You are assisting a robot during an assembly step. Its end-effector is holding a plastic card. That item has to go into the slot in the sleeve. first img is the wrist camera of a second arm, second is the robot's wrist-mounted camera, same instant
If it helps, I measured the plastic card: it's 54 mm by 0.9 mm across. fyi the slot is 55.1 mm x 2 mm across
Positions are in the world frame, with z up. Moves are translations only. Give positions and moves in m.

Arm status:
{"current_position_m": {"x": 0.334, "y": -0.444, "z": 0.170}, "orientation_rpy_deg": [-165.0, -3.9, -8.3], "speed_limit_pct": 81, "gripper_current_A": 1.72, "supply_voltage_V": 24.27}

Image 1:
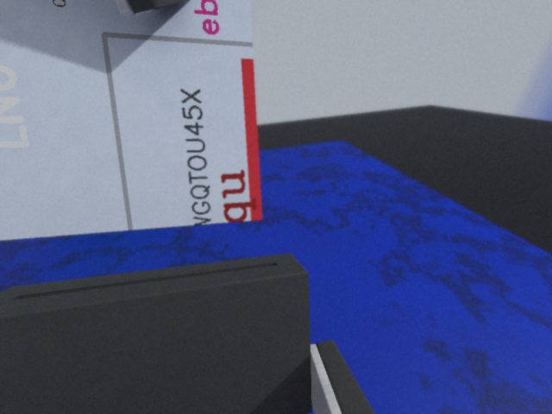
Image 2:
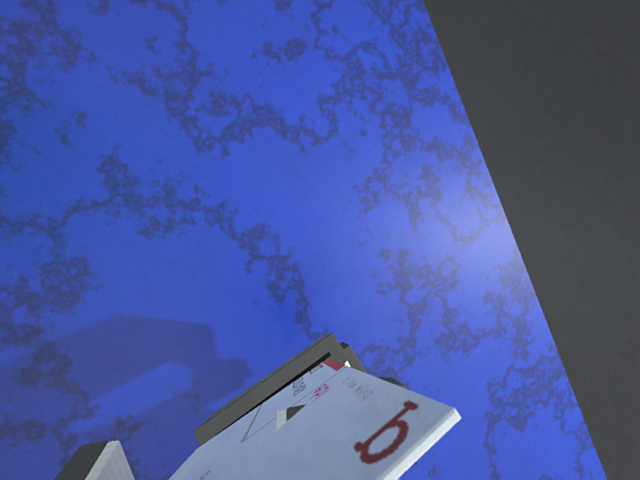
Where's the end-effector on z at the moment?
0.170 m
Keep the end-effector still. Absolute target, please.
{"x": 0.334, "y": -0.444, "z": 0.170}
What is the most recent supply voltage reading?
24.27 V
